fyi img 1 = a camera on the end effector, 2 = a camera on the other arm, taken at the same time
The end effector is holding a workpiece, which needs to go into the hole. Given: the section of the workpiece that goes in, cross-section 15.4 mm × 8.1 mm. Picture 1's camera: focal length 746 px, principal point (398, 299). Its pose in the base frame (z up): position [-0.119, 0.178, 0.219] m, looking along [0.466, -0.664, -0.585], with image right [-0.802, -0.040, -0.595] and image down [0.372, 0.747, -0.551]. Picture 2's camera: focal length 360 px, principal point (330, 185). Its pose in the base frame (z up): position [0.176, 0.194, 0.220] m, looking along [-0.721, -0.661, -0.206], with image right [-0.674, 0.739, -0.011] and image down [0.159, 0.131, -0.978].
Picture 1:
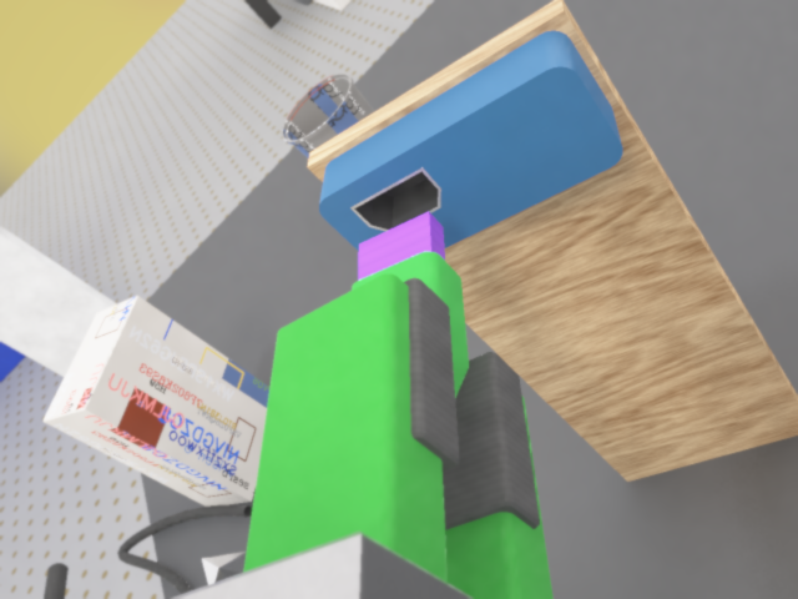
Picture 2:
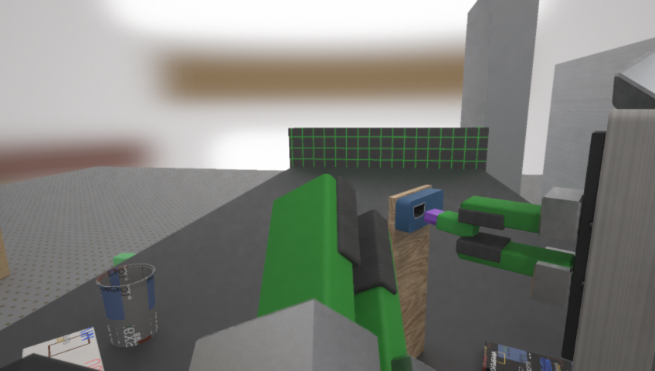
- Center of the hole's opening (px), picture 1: (400, 204)
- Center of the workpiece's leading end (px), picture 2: (428, 215)
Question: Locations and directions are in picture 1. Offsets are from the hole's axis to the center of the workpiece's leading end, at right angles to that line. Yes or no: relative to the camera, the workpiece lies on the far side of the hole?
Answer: Yes
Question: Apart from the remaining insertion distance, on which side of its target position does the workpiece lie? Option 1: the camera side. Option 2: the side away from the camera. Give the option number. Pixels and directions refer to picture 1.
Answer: 2
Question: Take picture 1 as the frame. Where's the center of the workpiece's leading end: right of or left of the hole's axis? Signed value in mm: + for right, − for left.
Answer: 1.2
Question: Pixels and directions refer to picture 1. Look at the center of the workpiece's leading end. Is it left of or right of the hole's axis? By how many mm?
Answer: Right, 1.2 mm
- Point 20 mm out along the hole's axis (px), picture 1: (396, 281)
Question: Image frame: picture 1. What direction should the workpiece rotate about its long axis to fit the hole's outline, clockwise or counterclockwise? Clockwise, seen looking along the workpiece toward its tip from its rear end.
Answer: Counterclockwise
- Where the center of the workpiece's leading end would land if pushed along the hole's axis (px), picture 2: (419, 213)
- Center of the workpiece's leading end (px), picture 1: (405, 239)
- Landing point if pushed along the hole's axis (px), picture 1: (406, 211)
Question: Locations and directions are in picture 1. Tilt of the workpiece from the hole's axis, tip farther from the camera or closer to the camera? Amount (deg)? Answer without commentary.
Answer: Closer, 4°
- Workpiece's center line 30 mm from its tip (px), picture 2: (469, 227)
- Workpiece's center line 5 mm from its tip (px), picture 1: (405, 260)
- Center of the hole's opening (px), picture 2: (419, 210)
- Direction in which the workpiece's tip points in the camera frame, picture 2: [-0.74, -0.22, 0.64]
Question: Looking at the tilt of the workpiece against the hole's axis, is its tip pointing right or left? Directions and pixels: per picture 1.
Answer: Left
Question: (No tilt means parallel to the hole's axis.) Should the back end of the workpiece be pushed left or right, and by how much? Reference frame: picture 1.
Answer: Left, 3°
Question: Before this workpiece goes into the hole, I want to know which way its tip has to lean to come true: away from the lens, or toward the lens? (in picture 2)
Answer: Away from the lens
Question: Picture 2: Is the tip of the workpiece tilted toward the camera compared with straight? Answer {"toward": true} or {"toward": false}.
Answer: {"toward": true}
